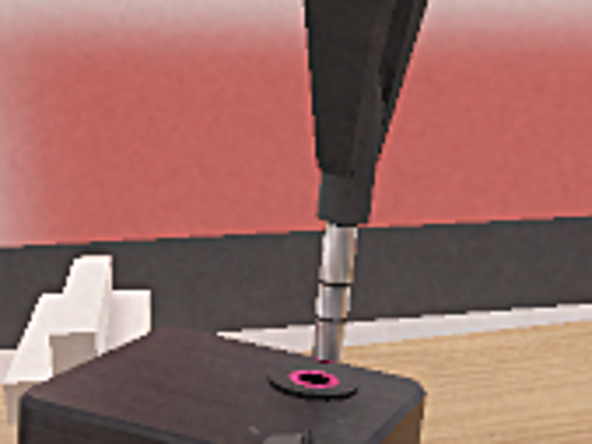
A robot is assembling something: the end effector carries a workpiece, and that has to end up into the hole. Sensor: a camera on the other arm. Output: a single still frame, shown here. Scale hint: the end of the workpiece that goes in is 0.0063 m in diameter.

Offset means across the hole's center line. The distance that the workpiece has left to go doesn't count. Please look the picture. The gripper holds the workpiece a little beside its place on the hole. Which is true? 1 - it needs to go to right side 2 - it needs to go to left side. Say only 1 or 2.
2
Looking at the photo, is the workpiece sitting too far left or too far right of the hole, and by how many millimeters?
Too far right, 2.1 mm
